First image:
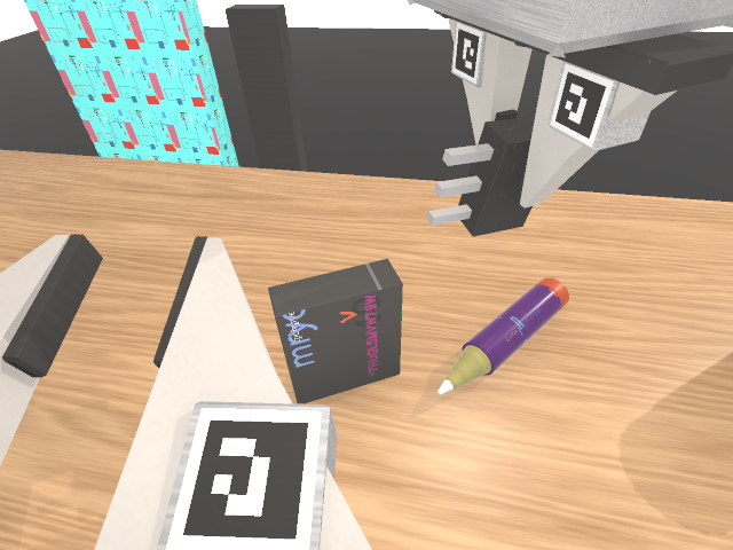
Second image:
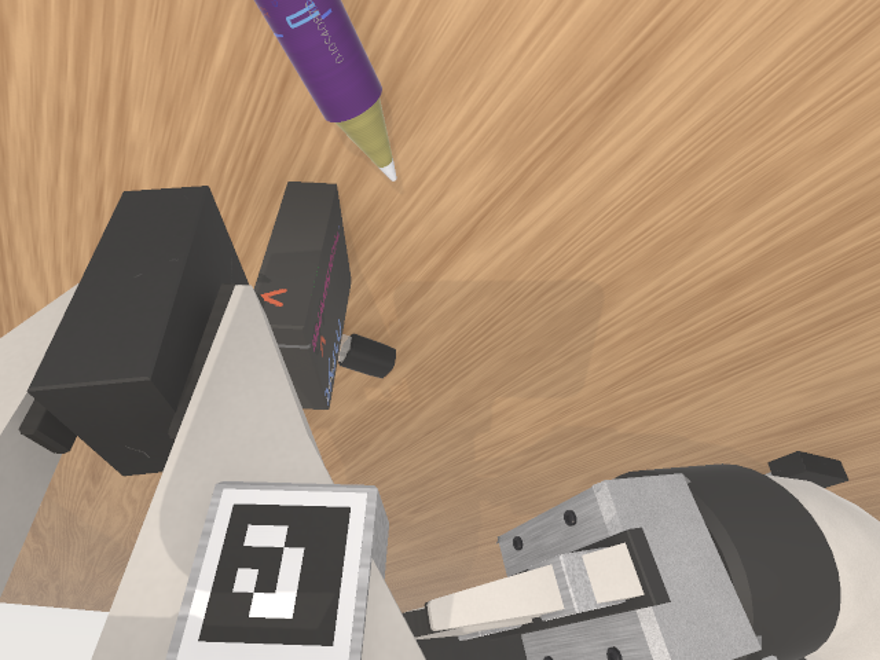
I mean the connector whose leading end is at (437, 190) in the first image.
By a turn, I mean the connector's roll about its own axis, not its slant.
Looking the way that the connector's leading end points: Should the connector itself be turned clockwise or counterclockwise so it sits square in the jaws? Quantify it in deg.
clockwise, 8.4 deg
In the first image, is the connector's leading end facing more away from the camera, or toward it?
toward
